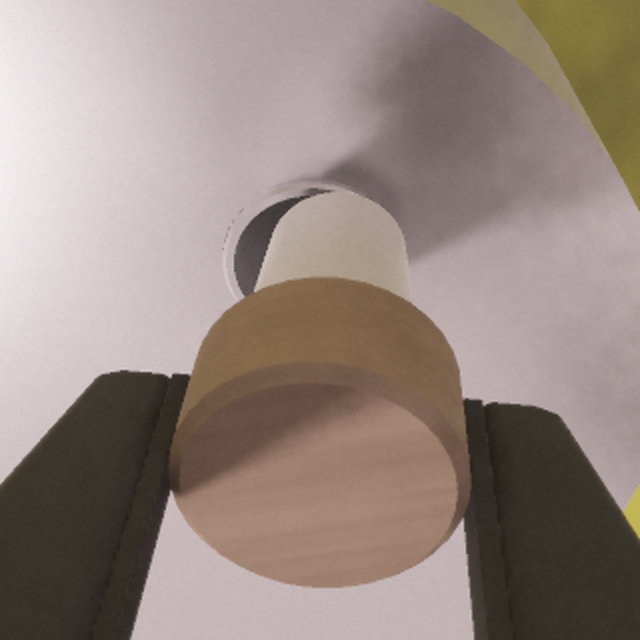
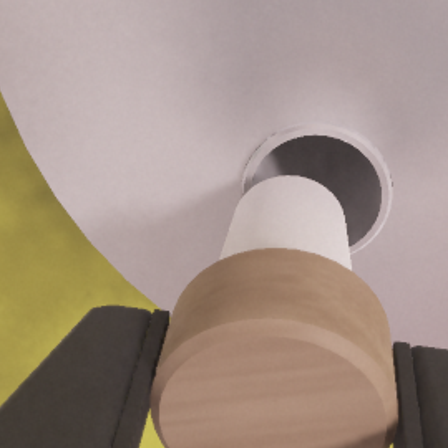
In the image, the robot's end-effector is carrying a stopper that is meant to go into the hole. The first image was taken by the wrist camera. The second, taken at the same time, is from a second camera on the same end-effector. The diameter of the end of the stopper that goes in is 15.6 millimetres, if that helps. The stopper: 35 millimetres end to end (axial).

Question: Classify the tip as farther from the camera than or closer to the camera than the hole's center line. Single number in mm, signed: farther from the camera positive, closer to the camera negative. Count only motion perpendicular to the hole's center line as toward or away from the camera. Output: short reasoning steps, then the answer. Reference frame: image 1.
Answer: Image 1: tip at (337, 255), hole at (310, 265)
Image 2: tip at (288, 226), hole at (315, 198)
Let g be the gap along the axis, d the offset away from image 1's camera, and s the offset to the right in image 1
s ≈ 2.8 mm
In image 1 it looks -1.1 mm out along the axis: 0.51 g + 0.86 d - 0.02 s = -1.1
In image 2 it looks 3.9 mm out along the axis: 0.43 g - 0.9 d + 0.04 s = 3.9
Solving: g = 2.8 mm, d = -2.9 mm
So: -2.9

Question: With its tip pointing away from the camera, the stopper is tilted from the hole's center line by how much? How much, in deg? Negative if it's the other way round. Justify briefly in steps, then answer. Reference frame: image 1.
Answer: If it were straight, the stopper would be seen about 30° from end-on
It's seen about 29° from end-on
Its rear end leans 30 - 29 = 1° closer to the camera, so its tip points farther from the camera
So: 1
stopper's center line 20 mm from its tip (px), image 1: (327, 370)
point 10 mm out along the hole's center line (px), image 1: (308, 319)
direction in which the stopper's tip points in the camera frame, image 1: [0.11, -0.60, 0.79]
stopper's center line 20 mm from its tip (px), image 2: (280, 322)
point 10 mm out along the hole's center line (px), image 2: (309, 236)
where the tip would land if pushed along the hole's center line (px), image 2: (290, 216)
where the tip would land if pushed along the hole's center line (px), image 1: (337, 241)

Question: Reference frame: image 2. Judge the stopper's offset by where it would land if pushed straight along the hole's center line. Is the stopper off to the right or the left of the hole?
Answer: It's off to the left.

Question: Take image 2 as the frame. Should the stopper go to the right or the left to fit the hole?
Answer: It should go to the right.
